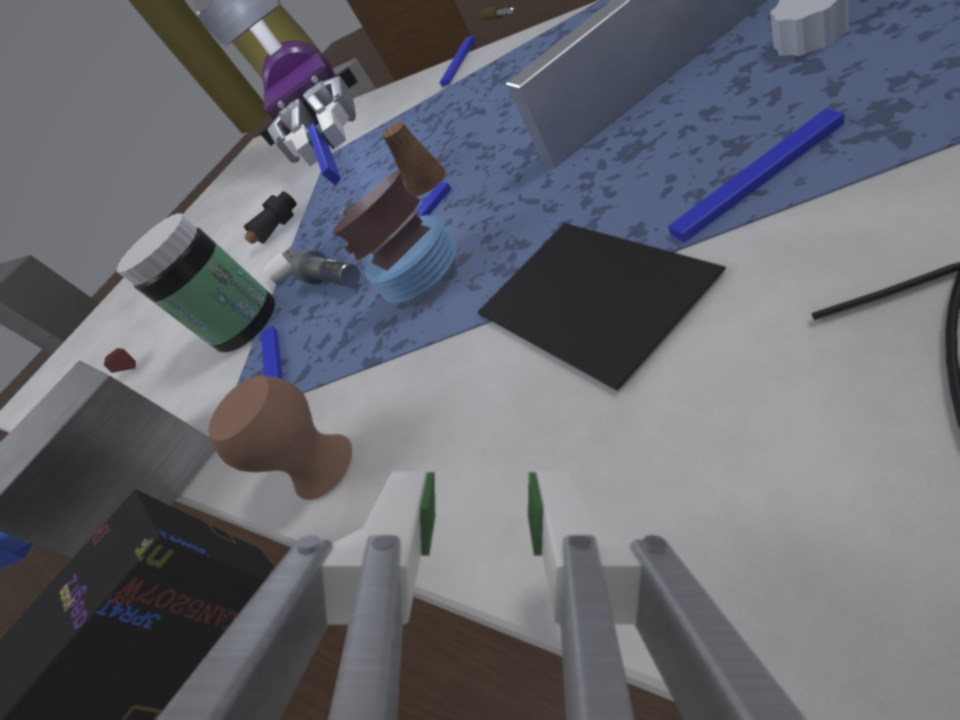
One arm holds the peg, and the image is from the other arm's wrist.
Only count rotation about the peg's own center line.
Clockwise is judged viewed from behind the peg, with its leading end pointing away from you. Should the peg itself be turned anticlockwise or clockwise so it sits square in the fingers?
anticlockwise
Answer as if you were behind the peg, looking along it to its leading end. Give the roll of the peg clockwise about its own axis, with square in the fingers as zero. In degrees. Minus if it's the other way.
13
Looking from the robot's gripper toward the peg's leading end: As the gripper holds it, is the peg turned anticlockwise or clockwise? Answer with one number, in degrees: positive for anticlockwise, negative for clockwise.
-13
